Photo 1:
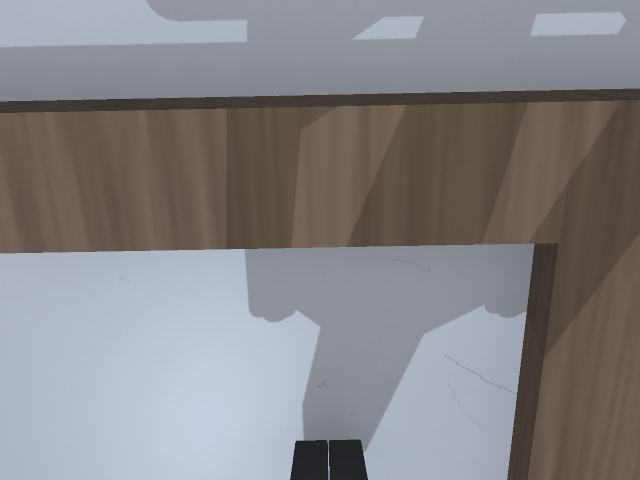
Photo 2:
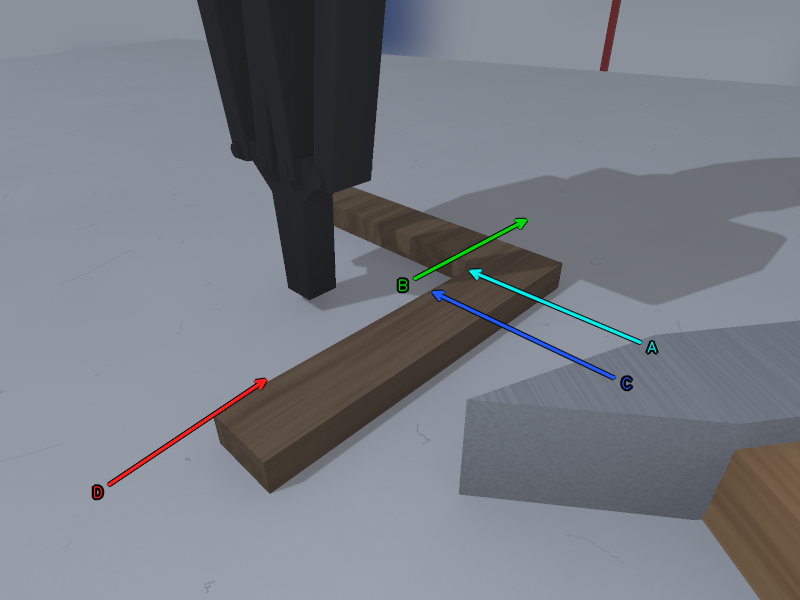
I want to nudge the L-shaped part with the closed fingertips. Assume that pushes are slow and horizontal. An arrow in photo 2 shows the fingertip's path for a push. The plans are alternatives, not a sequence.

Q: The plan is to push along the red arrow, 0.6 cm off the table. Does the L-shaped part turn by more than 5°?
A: No.

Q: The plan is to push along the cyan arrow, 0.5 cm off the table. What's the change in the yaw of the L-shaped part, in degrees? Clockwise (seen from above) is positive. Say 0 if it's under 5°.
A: -18
